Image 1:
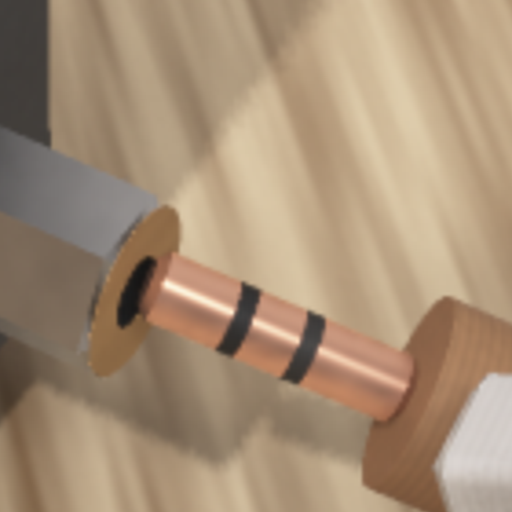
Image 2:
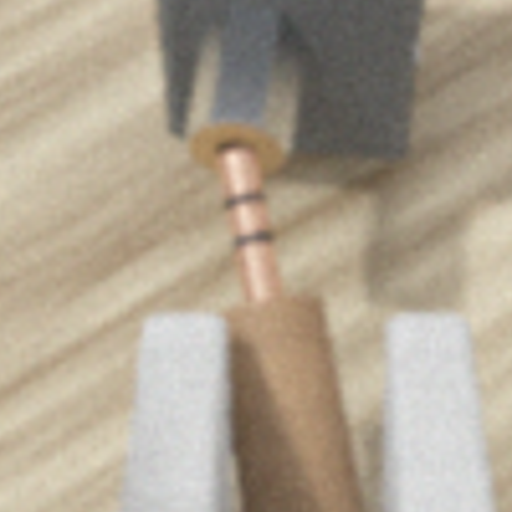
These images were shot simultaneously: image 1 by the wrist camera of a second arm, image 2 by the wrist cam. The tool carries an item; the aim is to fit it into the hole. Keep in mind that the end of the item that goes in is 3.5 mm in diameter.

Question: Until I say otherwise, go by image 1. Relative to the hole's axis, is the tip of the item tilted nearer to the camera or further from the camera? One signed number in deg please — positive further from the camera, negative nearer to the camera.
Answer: -27

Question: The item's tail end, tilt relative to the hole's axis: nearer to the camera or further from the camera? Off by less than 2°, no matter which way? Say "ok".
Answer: further
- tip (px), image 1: [147, 281]
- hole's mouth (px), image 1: [135, 292]
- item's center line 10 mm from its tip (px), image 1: [334, 361]
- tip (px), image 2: [235, 150]
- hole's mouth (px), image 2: [236, 151]
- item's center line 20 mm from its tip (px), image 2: [279, 380]
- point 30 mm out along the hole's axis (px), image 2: [182, 477]
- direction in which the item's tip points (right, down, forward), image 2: [-0.20, -0.89, 0.40]
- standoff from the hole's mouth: 0.0006 m
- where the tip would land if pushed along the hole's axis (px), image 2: [236, 144]
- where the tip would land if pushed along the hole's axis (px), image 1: [136, 276]

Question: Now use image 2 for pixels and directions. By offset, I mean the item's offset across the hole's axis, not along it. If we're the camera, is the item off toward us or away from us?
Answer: toward us

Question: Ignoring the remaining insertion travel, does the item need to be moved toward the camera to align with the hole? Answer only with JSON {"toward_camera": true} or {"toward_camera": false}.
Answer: {"toward_camera": false}
